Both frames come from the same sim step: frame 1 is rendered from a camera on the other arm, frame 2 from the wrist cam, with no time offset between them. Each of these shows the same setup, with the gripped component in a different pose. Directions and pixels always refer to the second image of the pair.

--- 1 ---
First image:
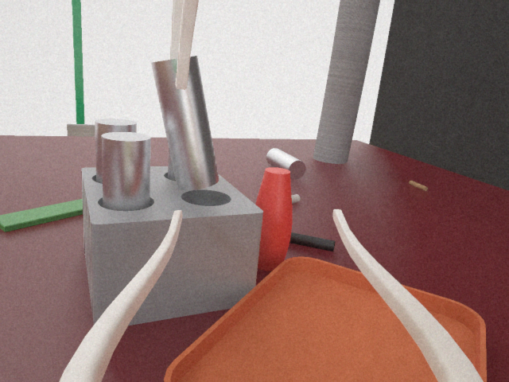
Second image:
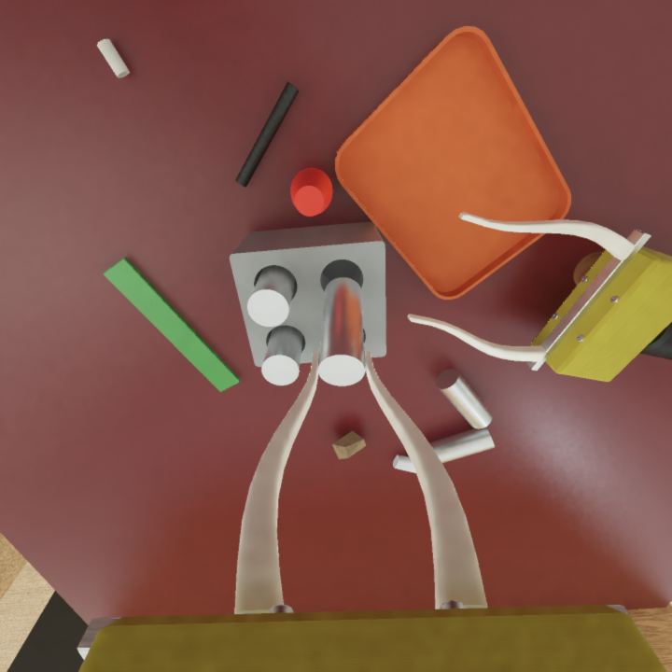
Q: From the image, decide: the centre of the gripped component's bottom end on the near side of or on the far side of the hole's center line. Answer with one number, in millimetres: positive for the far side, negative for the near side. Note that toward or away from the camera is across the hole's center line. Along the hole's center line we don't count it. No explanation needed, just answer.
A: 5
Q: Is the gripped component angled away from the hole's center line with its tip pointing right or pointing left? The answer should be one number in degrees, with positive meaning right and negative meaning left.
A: 4
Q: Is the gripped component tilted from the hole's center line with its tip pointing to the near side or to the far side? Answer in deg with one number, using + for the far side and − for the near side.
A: -13

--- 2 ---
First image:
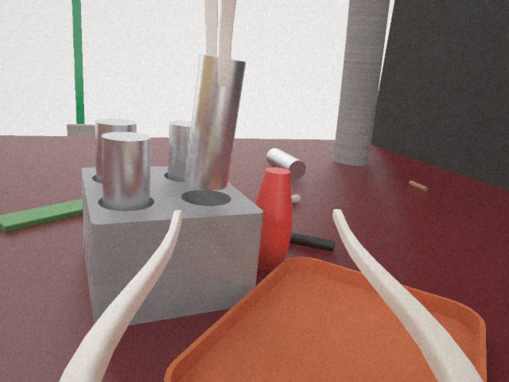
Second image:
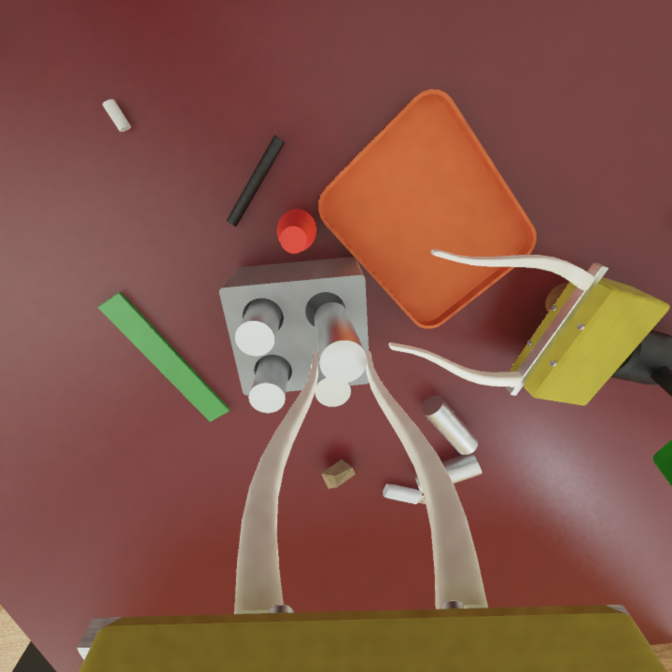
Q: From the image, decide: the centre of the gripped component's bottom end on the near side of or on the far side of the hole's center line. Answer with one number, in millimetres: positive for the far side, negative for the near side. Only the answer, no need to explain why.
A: 2
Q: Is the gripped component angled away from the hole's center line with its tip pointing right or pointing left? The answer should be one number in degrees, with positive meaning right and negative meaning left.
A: -3
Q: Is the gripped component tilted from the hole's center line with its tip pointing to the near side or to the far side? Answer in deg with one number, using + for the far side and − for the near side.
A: 3
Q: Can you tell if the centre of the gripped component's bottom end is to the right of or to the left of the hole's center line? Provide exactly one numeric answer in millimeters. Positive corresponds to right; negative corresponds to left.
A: 4

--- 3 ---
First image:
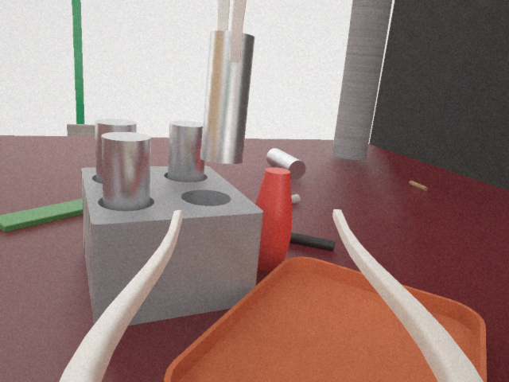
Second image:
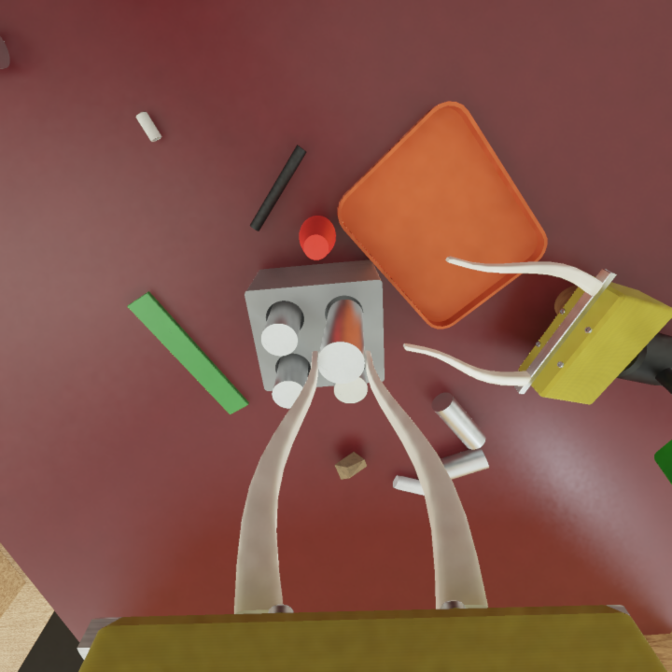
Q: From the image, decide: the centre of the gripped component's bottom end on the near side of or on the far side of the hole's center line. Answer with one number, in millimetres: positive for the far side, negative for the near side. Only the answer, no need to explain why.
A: -8
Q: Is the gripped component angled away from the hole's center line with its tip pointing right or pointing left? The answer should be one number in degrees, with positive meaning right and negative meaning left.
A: 4
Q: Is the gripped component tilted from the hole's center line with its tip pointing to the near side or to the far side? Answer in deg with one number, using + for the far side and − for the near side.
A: 3
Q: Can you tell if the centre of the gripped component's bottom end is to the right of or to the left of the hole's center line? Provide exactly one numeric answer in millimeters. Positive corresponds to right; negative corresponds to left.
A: 1

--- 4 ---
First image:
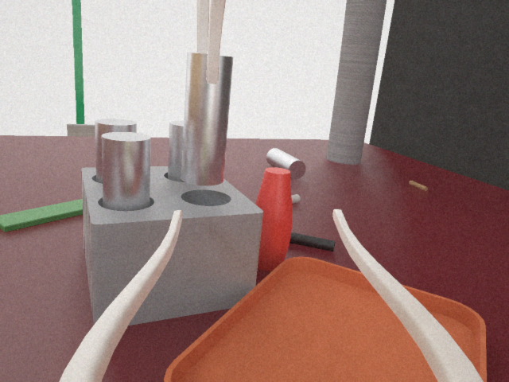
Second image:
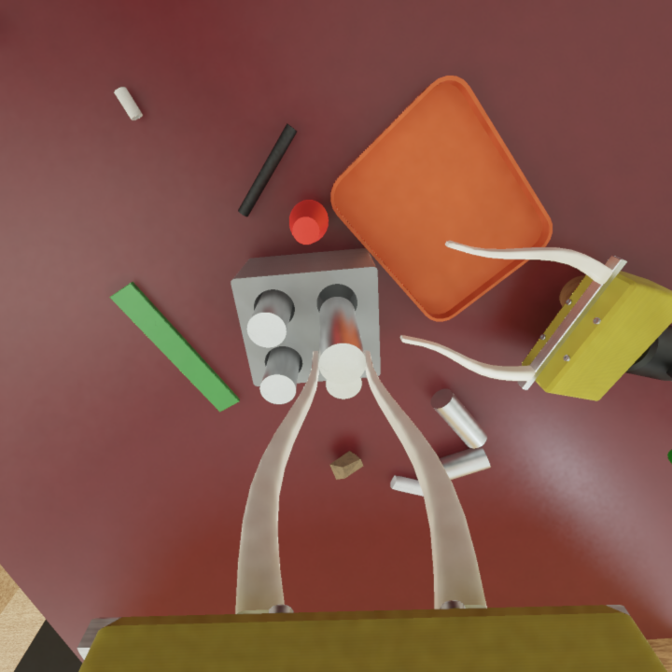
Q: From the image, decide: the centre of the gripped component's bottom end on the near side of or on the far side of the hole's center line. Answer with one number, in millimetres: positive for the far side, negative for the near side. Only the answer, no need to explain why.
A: 3
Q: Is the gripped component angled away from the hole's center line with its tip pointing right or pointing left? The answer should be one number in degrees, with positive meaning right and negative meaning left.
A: -1
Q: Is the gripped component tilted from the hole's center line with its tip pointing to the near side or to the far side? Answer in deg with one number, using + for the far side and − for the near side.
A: 0
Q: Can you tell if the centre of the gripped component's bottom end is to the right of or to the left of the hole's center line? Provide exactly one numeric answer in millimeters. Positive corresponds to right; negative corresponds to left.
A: 0
